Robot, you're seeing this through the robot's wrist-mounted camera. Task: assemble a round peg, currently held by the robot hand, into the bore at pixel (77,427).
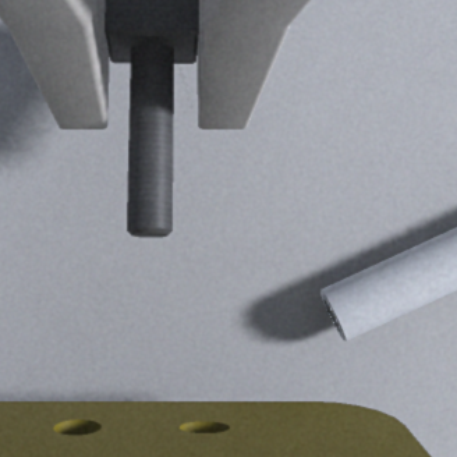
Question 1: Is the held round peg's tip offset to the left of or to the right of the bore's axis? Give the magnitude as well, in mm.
Right, 8.2 mm
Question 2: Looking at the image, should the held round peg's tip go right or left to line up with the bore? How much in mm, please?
Left, 8.2 mm
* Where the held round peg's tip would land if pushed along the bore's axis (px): [149, 428]
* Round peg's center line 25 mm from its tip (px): [152, 28]
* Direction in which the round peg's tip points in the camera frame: [-0.01, 0.97, -0.23]
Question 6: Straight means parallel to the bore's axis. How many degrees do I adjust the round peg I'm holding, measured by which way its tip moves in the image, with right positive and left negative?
2°
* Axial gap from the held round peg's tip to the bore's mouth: 22.0 mm
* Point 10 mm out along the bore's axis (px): [77, 339]
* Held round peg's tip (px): [149, 235]
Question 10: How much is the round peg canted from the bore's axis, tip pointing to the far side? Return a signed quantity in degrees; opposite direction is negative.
-14
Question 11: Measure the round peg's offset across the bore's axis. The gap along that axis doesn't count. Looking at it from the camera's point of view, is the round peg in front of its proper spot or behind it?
front
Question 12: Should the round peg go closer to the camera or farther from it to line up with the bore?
Farther
